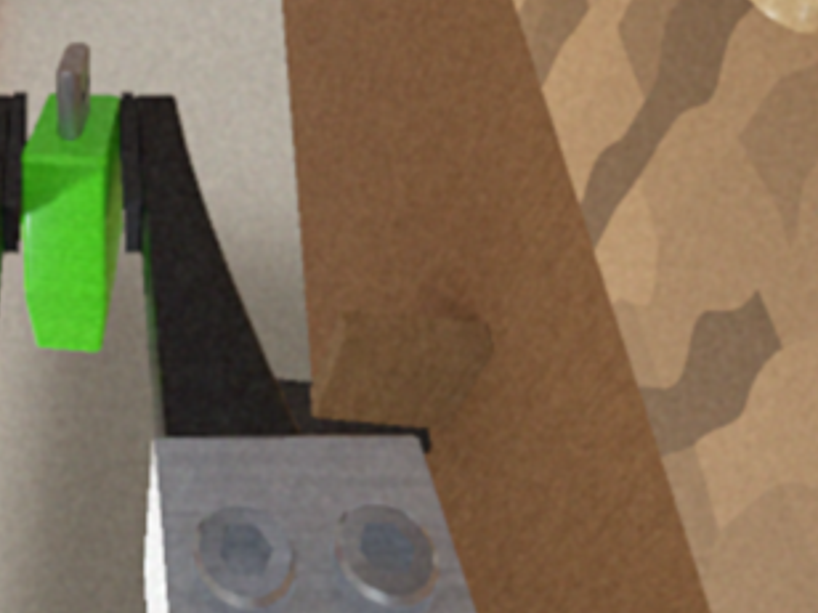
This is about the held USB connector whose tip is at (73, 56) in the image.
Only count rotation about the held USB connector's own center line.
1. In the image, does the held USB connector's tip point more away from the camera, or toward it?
toward

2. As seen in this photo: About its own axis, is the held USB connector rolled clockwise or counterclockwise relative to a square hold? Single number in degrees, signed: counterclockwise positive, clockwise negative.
-8.7

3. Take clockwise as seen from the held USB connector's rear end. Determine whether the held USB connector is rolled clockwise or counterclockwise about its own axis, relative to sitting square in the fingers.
counterclockwise
